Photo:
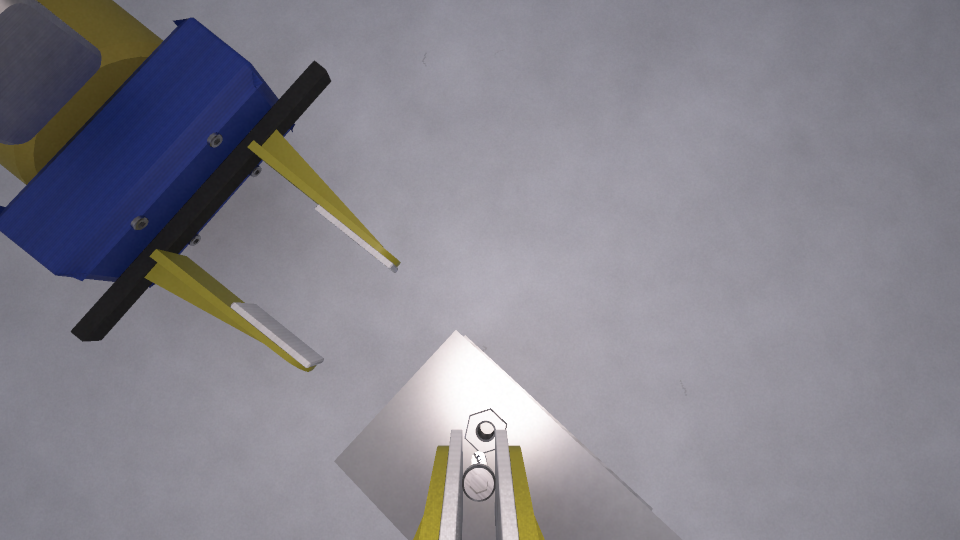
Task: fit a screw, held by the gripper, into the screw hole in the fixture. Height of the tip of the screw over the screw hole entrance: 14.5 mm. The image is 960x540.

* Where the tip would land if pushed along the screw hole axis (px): (480, 452)
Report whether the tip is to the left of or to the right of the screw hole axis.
Left
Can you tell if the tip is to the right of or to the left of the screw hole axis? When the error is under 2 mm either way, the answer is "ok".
ok
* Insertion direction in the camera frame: [0.04, 0.24, 0.97]
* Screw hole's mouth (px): (485, 431)
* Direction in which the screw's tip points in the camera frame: [0.00, 0.23, 0.97]
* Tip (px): (478, 459)
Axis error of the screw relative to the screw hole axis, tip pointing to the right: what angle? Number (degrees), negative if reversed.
-2
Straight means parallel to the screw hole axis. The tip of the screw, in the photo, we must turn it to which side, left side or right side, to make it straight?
right
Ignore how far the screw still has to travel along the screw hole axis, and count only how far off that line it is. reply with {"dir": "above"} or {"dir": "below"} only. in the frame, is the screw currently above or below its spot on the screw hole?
{"dir": "below"}
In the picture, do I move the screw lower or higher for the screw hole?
Move it higher in the picture.
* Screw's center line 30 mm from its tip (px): (478, 481)
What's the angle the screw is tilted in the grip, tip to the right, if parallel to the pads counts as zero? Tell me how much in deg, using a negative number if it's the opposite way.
0
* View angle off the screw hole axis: 4 deg
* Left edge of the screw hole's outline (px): (477, 431)
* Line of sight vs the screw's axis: 7 deg
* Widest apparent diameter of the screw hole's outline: 17 px
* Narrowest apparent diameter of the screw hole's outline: 16 px
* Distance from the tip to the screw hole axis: 5.8 mm
